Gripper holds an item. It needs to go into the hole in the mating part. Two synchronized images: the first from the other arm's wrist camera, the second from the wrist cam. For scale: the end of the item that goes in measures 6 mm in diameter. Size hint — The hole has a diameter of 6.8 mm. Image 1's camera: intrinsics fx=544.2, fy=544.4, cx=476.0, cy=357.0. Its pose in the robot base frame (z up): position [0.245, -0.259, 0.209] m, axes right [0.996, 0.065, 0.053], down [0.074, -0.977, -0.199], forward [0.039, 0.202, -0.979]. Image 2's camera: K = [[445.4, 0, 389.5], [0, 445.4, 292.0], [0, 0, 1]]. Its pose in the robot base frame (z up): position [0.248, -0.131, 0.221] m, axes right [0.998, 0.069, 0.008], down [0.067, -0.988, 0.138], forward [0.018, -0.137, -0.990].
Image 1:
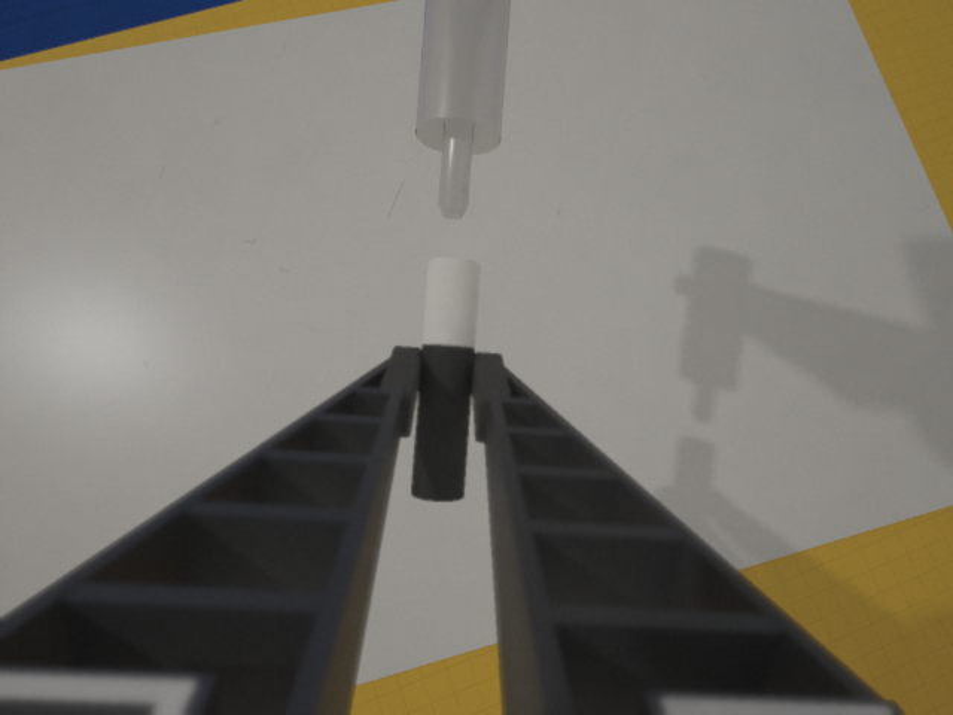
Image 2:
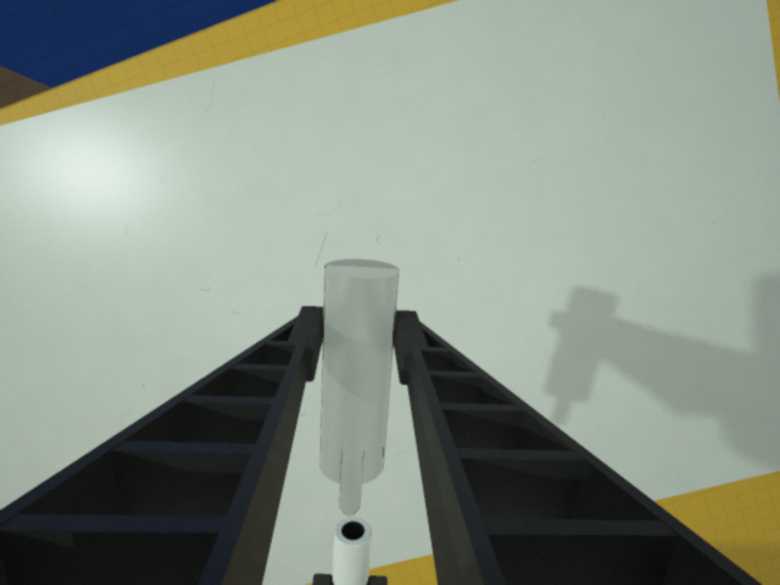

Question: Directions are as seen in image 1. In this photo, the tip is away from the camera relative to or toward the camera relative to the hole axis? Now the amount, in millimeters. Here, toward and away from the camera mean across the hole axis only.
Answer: Toward, 1.9 mm
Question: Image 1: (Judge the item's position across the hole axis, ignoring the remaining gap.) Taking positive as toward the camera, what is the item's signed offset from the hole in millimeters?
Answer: +1.9 mm
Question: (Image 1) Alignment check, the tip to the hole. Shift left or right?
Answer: Right
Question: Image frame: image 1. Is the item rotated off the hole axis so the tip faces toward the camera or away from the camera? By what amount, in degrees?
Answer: 0 deg
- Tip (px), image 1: [452, 216]
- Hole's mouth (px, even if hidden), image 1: [454, 262]
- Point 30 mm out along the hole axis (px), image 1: [465, 119]
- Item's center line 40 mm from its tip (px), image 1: [466, 23]
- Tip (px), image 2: [349, 510]
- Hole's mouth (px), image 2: [353, 530]
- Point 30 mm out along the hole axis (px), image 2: [357, 442]
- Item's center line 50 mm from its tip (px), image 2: [358, 346]
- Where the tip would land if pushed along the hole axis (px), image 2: [348, 535]
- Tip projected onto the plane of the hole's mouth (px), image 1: [448, 260]
